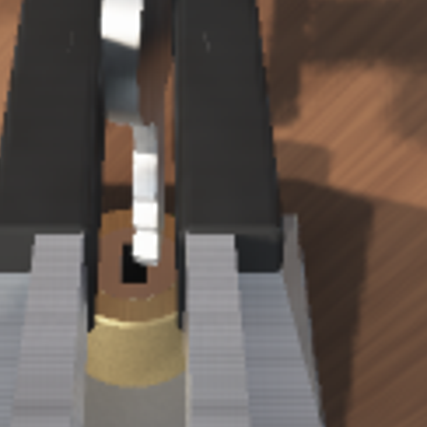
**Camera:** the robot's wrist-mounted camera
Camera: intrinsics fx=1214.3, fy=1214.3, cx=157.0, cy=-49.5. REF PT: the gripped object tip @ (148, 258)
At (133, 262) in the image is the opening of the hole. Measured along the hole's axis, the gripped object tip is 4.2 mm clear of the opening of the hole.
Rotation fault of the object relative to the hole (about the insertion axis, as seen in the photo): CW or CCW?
CW

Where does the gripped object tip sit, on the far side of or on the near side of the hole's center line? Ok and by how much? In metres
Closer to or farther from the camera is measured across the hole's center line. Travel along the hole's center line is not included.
0.0031 m to the near side

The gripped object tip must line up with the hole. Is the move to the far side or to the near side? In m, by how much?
0.0031 m to the far side
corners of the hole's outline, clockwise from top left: (122, 243), (146, 243), (146, 283), (120, 283)
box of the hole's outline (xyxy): [120, 243, 146, 283]
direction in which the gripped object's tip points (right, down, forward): [0.00, 0.83, 0.55]
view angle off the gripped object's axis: 42.2°
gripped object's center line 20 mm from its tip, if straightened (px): (147, 137)
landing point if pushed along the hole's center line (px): (148, 281)
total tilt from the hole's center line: 0.0°
